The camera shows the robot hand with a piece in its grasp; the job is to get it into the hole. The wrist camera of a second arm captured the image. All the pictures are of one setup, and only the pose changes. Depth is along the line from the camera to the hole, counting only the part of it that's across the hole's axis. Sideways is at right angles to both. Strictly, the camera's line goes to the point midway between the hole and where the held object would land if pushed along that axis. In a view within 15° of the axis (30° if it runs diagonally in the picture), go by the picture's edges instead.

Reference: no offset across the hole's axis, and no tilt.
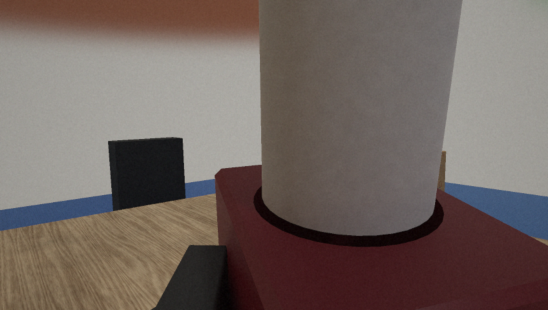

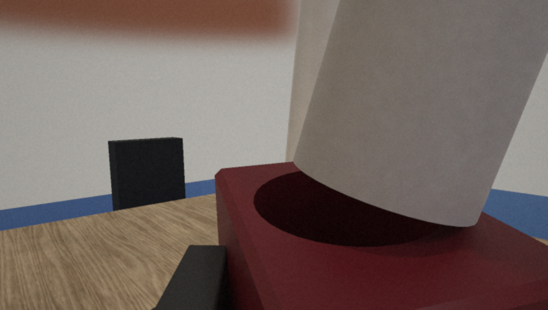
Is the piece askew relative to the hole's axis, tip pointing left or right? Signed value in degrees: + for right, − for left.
-14
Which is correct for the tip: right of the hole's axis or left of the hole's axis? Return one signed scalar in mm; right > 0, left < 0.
6.0
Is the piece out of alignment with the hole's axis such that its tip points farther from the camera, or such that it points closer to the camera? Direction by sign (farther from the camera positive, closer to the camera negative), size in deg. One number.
-9
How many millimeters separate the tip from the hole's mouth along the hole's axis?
4.6 mm

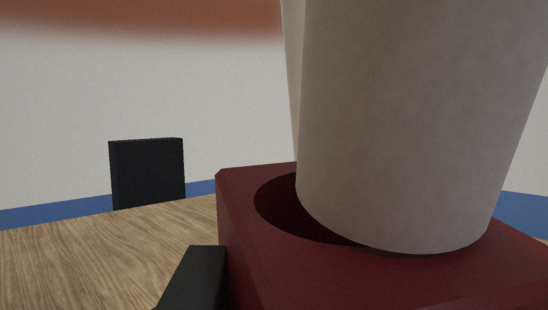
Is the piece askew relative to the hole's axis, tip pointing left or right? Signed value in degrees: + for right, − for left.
-4
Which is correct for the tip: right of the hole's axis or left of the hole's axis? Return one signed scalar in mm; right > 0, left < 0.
7.3
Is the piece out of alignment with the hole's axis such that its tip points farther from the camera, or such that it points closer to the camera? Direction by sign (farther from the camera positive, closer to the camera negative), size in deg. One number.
10
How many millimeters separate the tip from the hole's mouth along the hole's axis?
4.0 mm

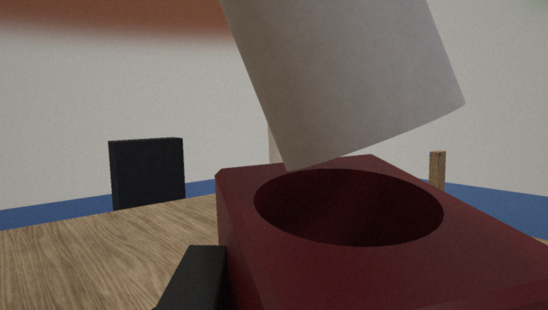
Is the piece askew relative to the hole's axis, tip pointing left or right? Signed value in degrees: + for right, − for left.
24
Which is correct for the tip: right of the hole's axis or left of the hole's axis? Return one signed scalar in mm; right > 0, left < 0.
3.8
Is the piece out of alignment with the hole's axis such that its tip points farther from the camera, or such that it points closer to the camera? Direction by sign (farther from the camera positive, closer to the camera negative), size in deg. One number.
-10
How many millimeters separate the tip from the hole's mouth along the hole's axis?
12.4 mm

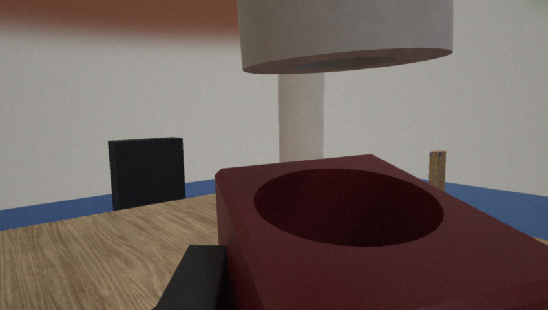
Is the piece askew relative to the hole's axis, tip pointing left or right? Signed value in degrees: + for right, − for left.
5
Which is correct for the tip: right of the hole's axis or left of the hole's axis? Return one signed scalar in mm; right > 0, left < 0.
-1.6
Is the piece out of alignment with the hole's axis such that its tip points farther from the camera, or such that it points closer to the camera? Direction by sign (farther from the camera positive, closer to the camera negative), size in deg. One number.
-8
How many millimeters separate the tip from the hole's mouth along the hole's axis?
25.0 mm

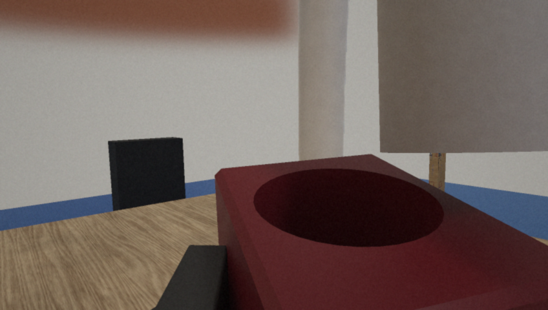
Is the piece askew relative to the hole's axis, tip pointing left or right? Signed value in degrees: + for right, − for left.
7
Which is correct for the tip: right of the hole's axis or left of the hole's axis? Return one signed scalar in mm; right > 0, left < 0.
21.0
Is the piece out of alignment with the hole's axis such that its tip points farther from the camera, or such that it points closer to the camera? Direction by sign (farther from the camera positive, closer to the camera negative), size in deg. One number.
-14
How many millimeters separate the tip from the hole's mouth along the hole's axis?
9.9 mm

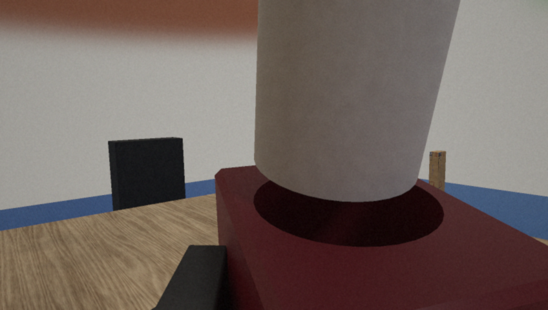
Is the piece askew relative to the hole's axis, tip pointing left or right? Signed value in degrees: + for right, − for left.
-4
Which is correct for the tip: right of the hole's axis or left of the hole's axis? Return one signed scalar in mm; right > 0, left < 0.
-2.4
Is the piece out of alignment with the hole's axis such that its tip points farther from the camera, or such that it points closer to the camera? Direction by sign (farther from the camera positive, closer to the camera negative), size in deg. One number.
6
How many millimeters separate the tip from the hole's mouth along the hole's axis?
6.4 mm
